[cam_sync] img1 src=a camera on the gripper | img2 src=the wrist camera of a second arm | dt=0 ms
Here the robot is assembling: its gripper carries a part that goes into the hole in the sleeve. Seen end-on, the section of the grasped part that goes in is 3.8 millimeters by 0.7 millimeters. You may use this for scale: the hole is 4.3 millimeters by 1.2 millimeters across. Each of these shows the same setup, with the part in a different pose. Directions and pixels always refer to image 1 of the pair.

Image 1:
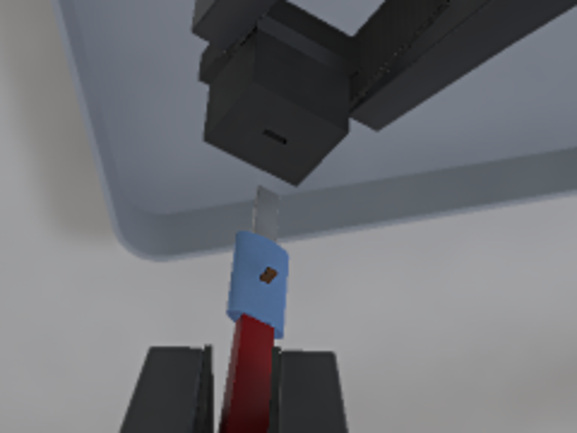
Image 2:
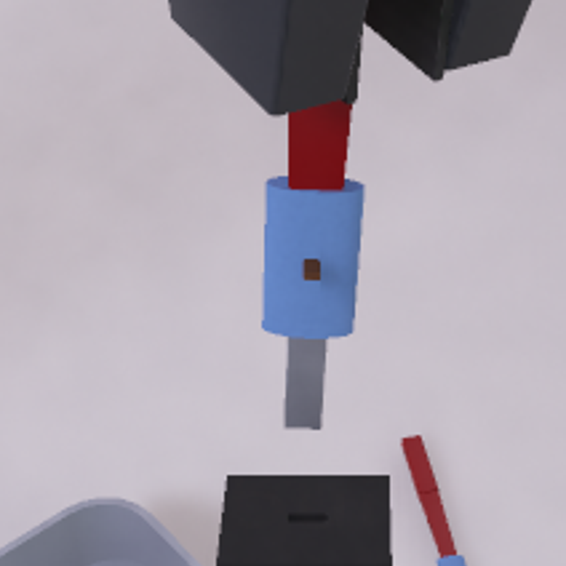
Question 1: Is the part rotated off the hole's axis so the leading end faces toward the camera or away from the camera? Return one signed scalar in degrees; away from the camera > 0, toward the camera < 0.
6

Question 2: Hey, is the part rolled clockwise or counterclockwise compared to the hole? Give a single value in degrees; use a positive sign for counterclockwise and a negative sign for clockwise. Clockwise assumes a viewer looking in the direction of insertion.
1

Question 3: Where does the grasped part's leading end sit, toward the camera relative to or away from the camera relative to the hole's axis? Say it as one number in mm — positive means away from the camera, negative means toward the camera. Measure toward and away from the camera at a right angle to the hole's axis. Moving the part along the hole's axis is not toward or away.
1.3

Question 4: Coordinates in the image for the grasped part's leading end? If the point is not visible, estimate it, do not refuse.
[268, 191]

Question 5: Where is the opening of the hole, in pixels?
[275, 136]

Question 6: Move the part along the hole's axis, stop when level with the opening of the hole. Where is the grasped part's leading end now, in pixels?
[271, 142]

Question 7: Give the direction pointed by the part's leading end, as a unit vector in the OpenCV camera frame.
[0.06, -0.63, 0.78]

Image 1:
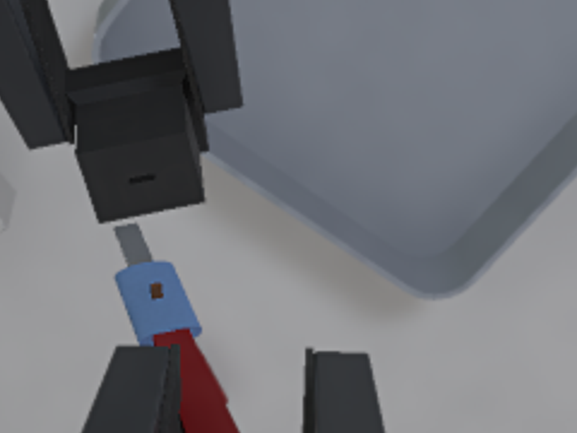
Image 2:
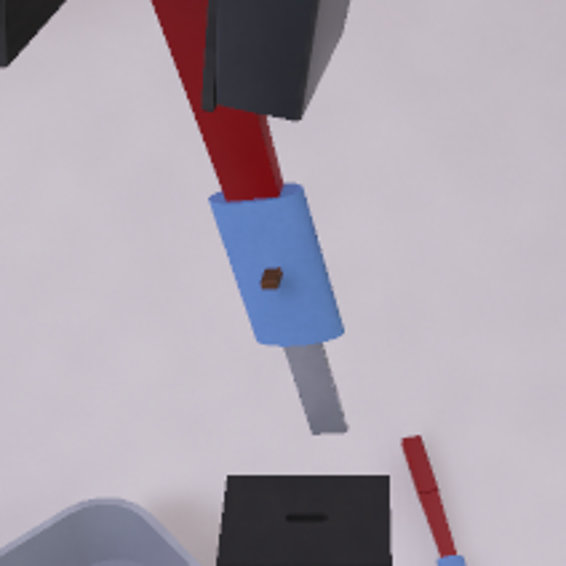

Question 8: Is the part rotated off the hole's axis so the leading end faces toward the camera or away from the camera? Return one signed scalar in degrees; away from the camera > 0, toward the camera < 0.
7

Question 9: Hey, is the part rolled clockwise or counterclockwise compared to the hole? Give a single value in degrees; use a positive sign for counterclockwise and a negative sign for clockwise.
-10

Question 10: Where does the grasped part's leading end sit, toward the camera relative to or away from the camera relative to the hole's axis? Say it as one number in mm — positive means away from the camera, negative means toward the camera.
-0.3

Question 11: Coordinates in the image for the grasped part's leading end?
[125, 226]

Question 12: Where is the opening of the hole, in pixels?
[141, 179]

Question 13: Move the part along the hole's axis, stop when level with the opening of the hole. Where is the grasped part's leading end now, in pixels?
[123, 178]

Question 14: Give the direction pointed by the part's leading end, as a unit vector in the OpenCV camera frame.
[-0.31, -0.50, 0.81]

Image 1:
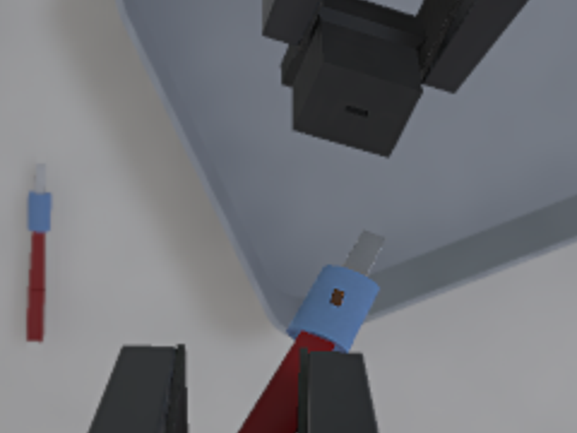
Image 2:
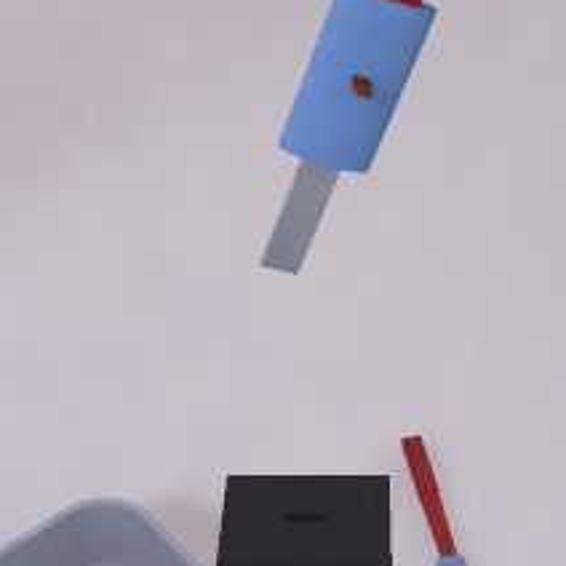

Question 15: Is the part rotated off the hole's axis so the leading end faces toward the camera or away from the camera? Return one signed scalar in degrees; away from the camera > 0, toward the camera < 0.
10

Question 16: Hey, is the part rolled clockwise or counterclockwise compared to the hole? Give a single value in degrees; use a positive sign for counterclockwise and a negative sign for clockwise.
9

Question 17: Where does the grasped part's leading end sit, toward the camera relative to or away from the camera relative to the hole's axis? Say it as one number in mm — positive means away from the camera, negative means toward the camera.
3.0

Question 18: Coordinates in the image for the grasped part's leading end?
[373, 235]

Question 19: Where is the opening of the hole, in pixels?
[357, 111]

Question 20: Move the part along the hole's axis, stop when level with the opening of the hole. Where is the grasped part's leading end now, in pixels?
[363, 125]

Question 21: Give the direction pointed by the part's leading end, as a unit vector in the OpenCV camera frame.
[0.33, -0.47, 0.82]

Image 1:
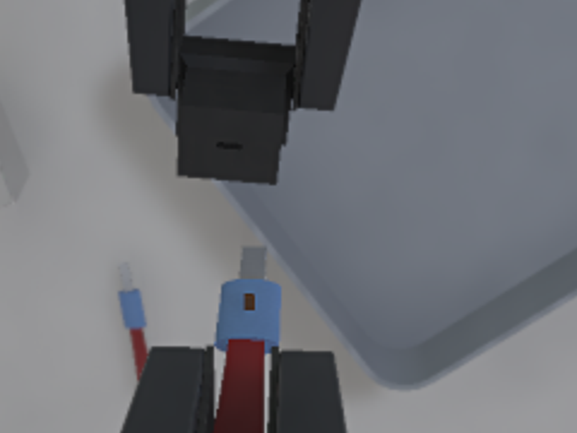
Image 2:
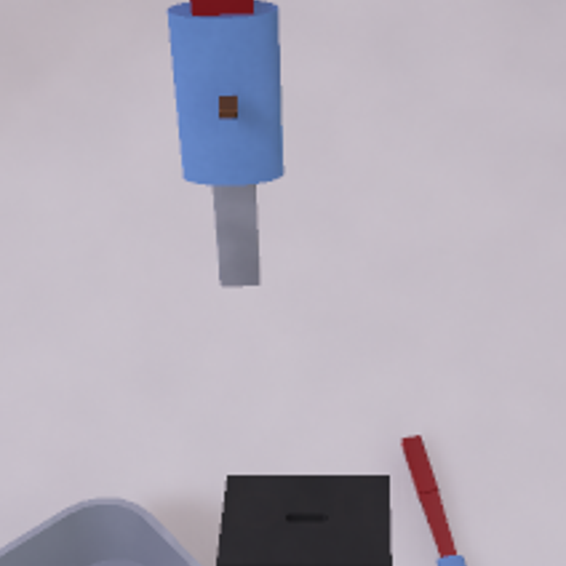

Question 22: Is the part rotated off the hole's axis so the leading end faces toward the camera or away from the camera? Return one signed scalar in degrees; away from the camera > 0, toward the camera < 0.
10

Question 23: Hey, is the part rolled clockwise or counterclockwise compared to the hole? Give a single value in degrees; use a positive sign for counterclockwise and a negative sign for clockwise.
4

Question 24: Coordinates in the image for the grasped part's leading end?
[254, 248]

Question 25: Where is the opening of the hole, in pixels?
[229, 146]

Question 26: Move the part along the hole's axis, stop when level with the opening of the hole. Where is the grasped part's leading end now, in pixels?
[261, 148]

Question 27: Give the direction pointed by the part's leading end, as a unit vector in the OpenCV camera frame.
[0.02, -0.42, 0.91]

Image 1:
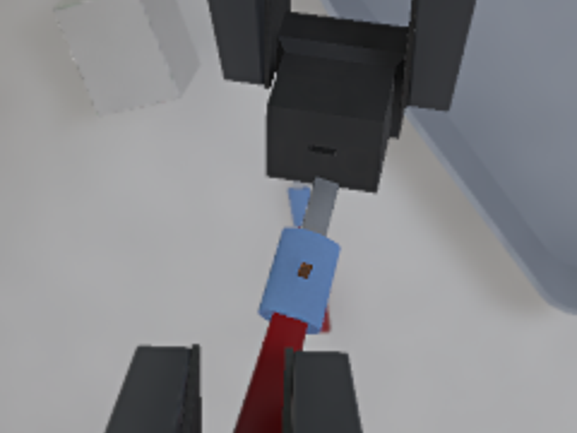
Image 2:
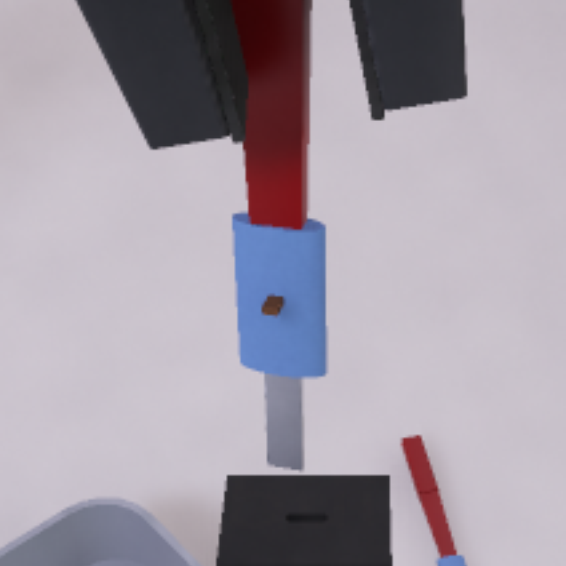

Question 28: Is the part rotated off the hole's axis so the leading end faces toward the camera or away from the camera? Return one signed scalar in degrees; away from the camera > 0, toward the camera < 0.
1

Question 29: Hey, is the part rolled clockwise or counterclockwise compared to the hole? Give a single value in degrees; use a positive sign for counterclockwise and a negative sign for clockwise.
-14

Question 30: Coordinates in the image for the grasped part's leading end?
[327, 182]

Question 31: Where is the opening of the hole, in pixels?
[322, 150]

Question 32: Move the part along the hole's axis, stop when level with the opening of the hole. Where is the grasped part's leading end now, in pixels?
[335, 152]

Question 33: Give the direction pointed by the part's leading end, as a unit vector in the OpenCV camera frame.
[0.21, -0.66, 0.72]

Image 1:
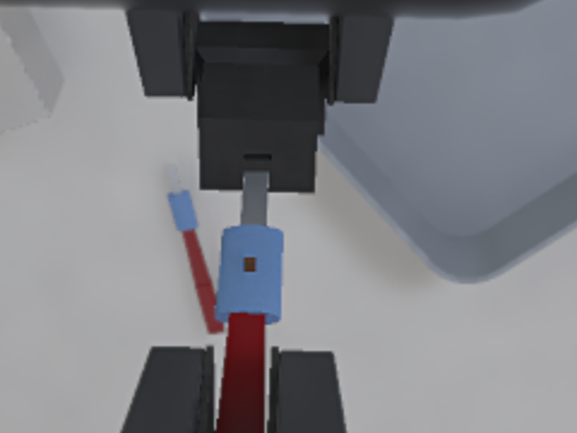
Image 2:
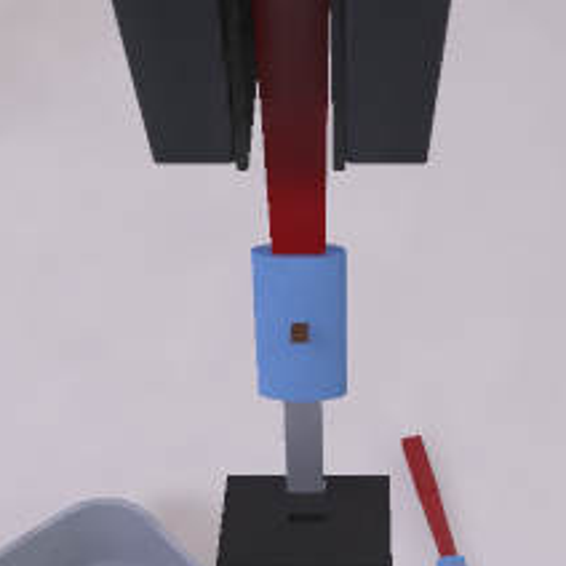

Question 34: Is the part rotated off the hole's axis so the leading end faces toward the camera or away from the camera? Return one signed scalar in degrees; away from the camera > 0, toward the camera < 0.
0

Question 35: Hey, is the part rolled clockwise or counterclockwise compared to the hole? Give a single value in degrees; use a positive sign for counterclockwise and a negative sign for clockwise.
0

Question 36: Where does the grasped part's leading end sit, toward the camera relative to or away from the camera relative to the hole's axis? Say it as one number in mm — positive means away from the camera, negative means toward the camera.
0.0

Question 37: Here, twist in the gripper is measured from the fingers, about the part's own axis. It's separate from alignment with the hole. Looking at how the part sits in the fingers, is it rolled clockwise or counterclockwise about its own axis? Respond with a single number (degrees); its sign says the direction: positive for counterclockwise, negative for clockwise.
0

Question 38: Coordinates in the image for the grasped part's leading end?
[256, 173]

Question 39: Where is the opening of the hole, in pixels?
[257, 156]

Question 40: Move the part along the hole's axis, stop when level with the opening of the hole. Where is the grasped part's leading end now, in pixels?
[257, 156]

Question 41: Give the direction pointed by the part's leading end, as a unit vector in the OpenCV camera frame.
[0.03, -0.69, 0.73]
